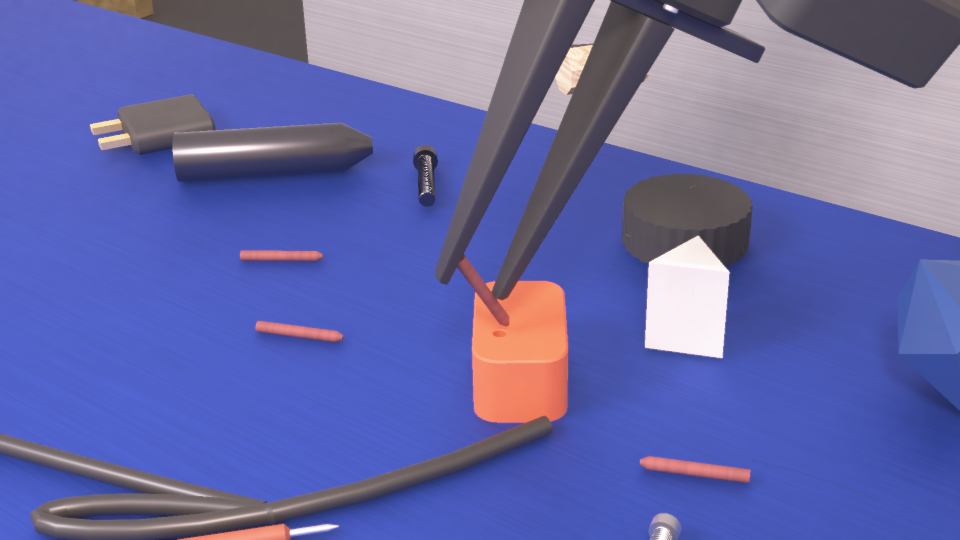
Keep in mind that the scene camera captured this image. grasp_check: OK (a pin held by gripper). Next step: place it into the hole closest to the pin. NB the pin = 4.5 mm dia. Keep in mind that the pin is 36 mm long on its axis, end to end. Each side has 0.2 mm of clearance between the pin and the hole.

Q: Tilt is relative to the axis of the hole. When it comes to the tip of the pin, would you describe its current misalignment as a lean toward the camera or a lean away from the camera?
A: Away
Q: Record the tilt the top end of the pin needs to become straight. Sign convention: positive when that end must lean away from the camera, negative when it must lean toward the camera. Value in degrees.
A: 13.0°
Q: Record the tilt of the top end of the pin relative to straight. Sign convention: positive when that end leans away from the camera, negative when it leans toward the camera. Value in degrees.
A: -13.0°
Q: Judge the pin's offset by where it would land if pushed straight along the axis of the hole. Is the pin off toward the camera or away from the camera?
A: away from the camera
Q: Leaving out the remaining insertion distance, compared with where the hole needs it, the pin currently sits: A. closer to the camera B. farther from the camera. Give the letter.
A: B
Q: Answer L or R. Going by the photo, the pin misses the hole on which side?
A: R
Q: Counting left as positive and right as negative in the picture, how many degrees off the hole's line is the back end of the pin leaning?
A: 26.8°
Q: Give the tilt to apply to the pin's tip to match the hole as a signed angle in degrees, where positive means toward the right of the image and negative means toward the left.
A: -26.8°
